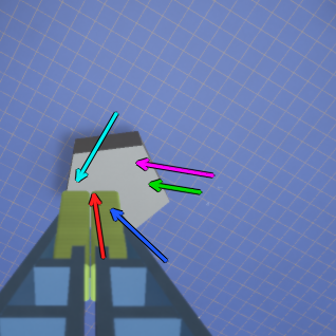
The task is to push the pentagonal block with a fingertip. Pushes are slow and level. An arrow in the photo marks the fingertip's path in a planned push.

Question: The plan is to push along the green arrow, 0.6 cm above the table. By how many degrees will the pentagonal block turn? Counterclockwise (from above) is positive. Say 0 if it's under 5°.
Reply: 0
